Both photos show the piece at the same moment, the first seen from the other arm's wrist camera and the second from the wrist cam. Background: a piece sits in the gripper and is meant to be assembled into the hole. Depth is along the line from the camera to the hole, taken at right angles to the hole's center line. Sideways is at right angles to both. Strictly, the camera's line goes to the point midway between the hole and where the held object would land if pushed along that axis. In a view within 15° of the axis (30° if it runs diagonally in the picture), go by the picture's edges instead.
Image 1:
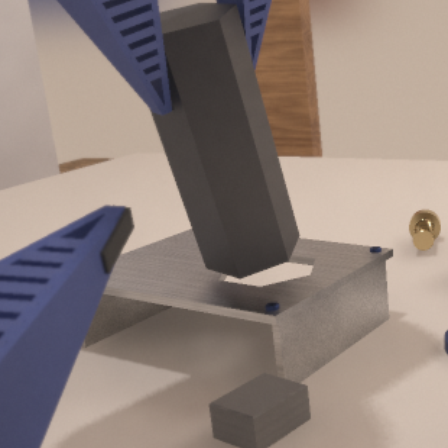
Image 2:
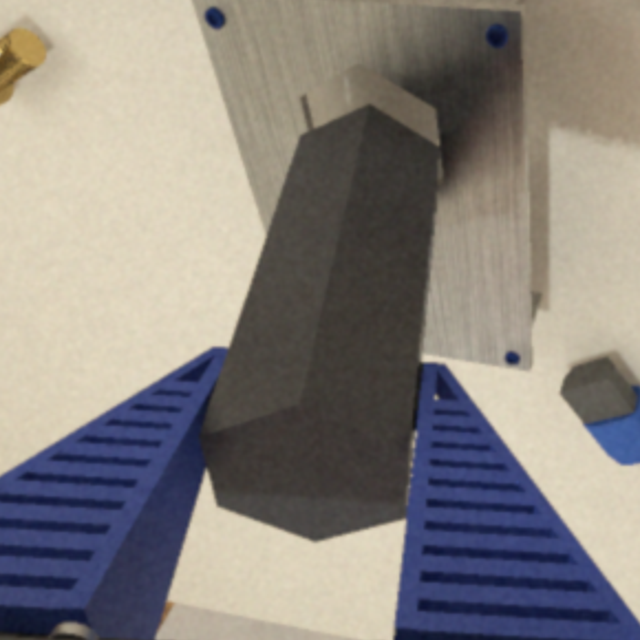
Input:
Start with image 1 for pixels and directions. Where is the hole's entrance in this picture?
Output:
(268, 268)

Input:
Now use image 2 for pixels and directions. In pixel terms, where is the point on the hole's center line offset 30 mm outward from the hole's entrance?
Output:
(326, 208)

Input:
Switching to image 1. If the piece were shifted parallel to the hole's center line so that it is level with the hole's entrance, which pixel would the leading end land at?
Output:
(255, 268)

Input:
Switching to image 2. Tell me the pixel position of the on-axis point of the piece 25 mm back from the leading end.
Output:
(358, 234)

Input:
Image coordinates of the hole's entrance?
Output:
(372, 140)

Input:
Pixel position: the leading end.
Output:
(370, 175)

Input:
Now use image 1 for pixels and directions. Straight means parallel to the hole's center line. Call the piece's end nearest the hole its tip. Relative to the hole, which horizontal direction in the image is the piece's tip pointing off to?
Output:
Right

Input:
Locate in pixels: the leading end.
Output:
(253, 251)

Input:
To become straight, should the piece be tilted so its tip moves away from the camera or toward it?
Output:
It should be tilted so its tip moves toward the camera.

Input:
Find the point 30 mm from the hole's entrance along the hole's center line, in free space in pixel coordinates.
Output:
(260, 198)

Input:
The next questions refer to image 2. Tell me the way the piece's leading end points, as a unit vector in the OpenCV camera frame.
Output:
[0.03, -0.72, 0.69]

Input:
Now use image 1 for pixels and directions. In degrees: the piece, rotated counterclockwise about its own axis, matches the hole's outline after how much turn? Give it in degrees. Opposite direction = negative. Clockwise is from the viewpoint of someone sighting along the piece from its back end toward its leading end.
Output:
8

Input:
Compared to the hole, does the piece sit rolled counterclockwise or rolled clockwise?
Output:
clockwise

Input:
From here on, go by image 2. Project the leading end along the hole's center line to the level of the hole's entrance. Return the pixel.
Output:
(380, 160)

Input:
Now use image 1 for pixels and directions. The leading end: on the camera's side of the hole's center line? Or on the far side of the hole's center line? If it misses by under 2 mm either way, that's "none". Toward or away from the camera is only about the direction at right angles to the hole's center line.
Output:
far side

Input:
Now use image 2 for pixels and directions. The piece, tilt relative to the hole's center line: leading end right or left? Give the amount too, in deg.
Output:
11 degrees left

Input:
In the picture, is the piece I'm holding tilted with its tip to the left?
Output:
Yes

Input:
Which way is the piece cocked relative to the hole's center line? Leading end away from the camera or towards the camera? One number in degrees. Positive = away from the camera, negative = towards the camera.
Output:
10

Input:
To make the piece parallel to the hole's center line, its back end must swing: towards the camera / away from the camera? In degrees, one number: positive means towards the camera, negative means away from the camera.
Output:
-10

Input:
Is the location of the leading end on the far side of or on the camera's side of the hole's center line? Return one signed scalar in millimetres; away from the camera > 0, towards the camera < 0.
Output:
3.8
